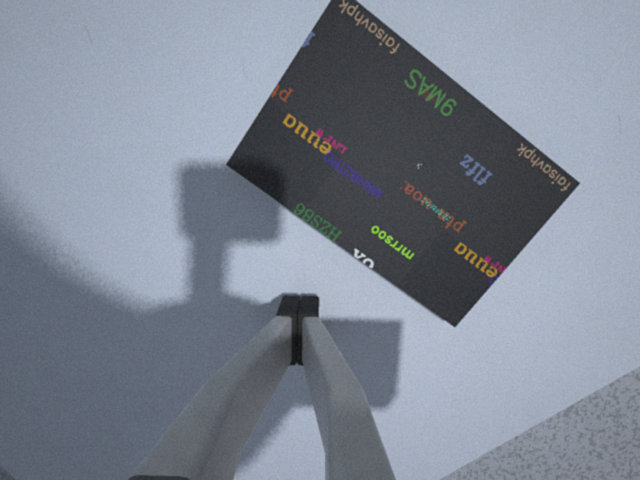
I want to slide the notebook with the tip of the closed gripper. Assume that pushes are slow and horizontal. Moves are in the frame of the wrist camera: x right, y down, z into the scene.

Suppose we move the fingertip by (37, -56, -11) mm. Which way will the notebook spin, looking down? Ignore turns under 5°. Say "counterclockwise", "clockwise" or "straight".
straight

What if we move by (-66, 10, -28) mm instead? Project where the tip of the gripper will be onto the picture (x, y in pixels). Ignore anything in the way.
(138, 358)

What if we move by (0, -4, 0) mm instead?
(300, 311)
